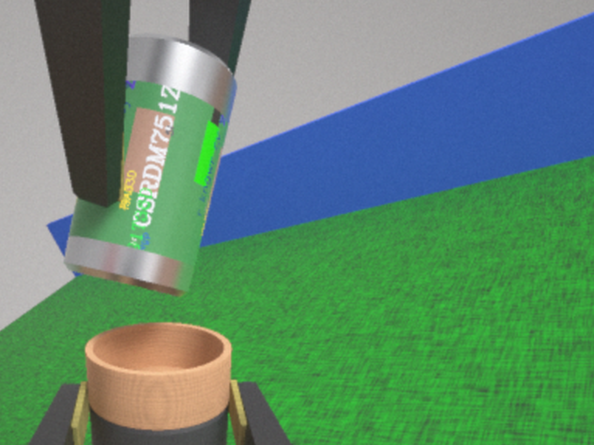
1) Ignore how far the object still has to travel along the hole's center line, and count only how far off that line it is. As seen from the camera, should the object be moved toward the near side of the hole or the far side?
near
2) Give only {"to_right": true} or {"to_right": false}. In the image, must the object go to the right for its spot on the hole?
{"to_right": true}
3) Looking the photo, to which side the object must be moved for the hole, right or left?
Right
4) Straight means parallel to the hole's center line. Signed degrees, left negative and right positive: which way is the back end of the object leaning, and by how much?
+14°
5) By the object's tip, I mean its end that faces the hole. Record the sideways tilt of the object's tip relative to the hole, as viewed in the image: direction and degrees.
Left, 14°
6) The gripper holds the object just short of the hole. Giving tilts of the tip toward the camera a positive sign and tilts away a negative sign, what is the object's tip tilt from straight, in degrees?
+15°
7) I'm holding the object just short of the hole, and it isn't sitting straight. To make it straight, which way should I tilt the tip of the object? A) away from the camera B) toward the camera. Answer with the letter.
A
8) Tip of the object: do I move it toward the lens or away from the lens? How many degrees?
Away from the lens, 15°
